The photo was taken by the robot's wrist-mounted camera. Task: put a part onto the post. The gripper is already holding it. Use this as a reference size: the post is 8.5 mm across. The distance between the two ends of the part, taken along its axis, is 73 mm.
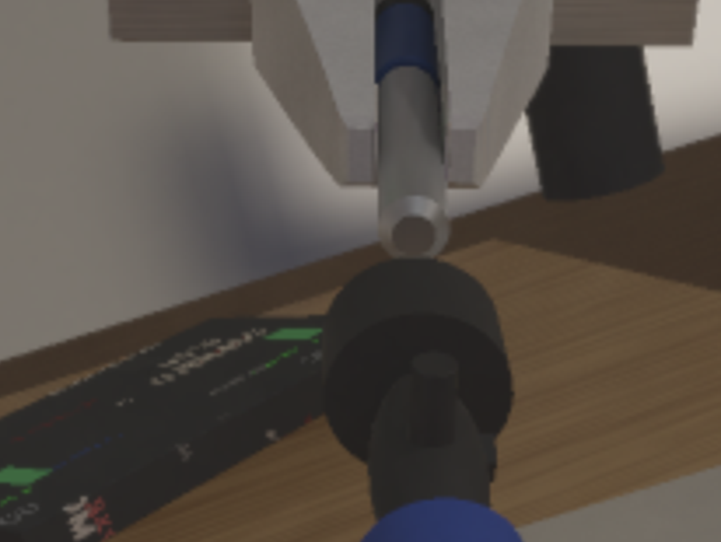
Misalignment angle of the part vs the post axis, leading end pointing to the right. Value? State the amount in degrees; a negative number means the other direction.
-2
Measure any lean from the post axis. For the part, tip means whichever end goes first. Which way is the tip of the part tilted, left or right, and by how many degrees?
Left, 2 degrees
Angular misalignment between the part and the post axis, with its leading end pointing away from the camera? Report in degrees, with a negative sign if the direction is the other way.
-1
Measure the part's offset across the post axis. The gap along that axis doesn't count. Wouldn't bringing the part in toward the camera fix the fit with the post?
Yes
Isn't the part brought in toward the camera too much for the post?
No
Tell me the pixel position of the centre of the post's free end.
[413, 235]
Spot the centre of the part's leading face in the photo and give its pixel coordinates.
[410, 336]
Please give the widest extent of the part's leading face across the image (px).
178 px
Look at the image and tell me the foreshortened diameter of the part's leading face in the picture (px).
155 px
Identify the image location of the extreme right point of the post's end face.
[436, 234]
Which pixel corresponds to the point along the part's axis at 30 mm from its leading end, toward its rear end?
[431, 500]
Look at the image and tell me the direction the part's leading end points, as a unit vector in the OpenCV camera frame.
[-0.03, -0.57, 0.82]
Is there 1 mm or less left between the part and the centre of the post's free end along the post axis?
no
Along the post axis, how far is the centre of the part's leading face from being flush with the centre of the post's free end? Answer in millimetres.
20.5 mm
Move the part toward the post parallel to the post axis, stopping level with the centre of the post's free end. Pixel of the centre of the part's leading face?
[407, 254]
